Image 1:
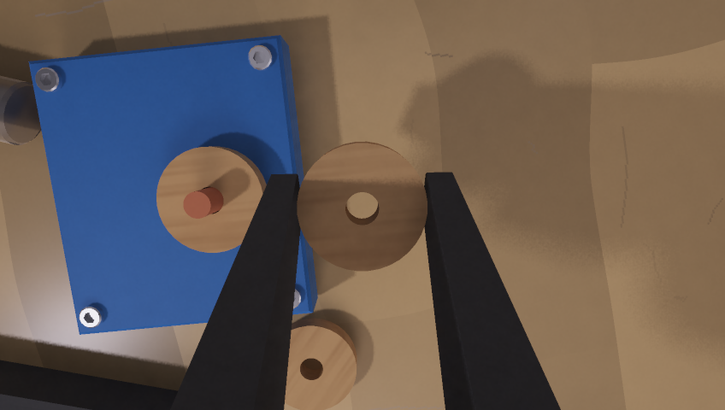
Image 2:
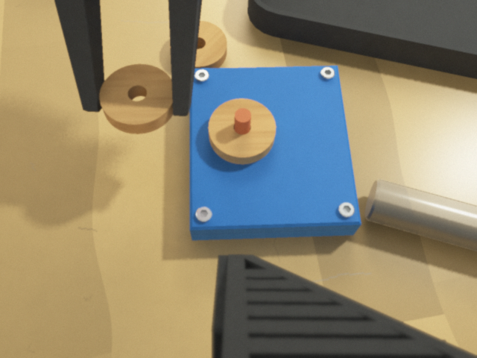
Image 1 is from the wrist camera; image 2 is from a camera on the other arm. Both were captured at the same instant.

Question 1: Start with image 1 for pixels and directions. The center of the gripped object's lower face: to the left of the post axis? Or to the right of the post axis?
Right

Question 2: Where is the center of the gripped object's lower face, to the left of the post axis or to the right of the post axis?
Right

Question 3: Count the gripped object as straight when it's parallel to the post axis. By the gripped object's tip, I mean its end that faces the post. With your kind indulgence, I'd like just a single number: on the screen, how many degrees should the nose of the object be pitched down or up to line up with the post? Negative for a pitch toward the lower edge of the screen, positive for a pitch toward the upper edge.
-3°

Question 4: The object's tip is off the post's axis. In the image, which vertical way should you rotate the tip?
Down

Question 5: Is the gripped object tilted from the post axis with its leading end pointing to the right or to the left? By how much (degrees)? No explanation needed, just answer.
0 deg

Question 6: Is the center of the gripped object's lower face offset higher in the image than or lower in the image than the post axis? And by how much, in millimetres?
1.2 mm higher

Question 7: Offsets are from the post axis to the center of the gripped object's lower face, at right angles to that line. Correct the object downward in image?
Yes

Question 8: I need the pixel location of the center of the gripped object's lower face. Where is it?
[362, 203]

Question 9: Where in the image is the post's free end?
[196, 205]

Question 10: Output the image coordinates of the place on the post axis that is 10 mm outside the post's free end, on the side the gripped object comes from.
[179, 211]

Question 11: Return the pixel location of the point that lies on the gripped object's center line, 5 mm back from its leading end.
[362, 207]

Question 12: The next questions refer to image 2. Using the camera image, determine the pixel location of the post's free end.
[242, 115]

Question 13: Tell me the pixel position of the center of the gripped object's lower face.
[140, 103]

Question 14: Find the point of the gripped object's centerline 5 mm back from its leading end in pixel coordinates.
[137, 95]

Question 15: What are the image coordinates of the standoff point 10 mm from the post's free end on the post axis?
[243, 100]

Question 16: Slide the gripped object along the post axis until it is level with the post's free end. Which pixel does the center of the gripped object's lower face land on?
[142, 111]

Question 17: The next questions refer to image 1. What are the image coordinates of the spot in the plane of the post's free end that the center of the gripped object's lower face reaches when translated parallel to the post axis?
[362, 200]

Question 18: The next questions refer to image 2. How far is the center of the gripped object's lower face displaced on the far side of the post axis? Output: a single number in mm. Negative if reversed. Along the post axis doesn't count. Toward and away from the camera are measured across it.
6.3

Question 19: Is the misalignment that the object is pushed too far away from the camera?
Yes
